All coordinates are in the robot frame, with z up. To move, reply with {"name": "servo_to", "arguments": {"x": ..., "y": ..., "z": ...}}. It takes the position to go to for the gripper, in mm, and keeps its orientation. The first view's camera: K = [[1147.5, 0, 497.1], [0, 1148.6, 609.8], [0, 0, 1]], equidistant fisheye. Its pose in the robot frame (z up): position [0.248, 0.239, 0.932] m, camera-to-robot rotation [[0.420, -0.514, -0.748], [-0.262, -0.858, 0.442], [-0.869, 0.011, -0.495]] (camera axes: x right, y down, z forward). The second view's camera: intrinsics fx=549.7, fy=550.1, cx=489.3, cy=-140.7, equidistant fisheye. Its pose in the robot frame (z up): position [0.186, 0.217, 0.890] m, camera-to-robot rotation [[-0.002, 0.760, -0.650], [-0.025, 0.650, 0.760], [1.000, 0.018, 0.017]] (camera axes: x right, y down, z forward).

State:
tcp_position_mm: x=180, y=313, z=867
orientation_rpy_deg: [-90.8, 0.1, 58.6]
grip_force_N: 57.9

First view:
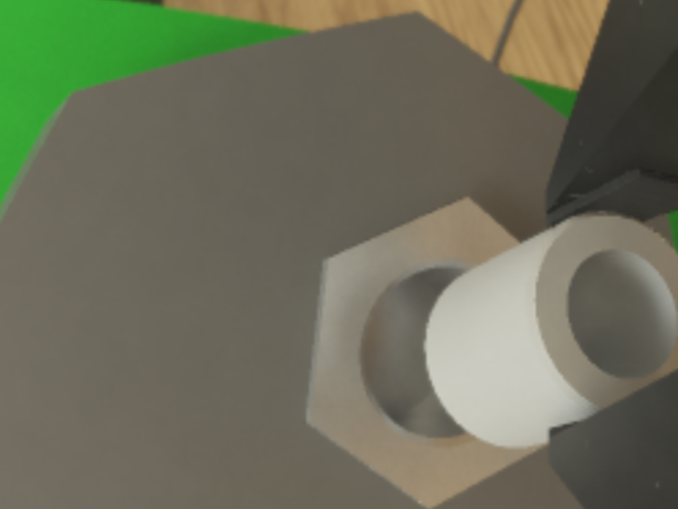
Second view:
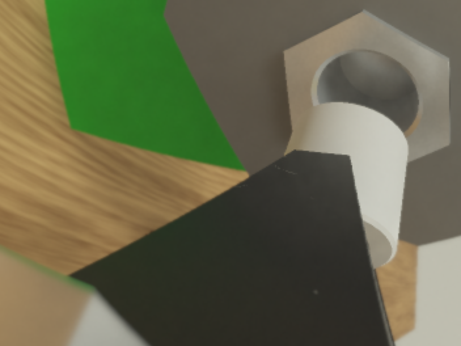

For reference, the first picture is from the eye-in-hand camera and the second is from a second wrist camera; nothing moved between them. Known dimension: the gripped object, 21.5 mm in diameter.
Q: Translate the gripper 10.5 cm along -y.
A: {"name": "servo_to", "arguments": {"x": 180, "y": 208, "z": 867}}
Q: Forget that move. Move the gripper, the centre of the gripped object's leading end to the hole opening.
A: {"name": "servo_to", "arguments": {"x": 168, "y": 324, "z": 867}}
